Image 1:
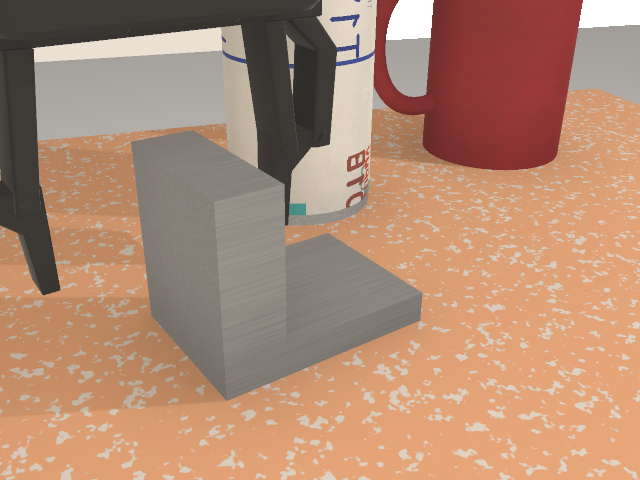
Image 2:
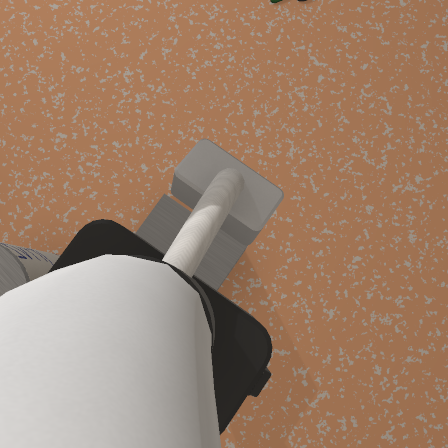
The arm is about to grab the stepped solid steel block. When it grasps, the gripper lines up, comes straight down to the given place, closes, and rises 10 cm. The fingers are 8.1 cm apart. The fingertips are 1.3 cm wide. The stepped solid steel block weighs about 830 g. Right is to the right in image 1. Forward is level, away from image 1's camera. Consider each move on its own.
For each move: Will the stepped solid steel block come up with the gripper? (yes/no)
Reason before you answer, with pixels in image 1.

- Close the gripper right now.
Open fingertips: (55, 282) and (267, 222)
Their height above the table: 1.7 cm
Way in: clear.
Between the pads: nothing. They close 0.4 cm to the side of it.
Answer: no

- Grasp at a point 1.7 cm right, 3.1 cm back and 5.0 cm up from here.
Open fingertips: (49, 177) and (310, 123)
Their height above the table: 6.7 cm
Way in: clear.
Between the pads: nothing. They close 0.4 cm short of it.
Answer: no

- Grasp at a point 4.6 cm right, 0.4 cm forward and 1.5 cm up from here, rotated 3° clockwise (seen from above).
Open fingertips: (192, 233) and (392, 184)
Their height above the table: 3.2 cm
Way in: a finger hits the stepped solid steel block at (176, 138).
Answer: no
